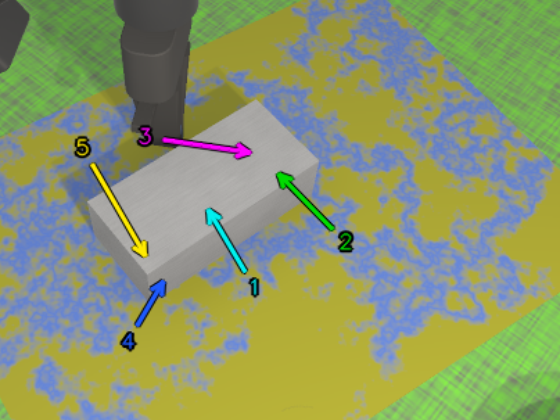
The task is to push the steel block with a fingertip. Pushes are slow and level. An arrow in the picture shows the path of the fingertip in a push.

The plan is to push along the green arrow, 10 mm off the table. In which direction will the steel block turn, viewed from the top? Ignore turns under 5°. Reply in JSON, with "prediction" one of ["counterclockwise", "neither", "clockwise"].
{"prediction": "counterclockwise"}
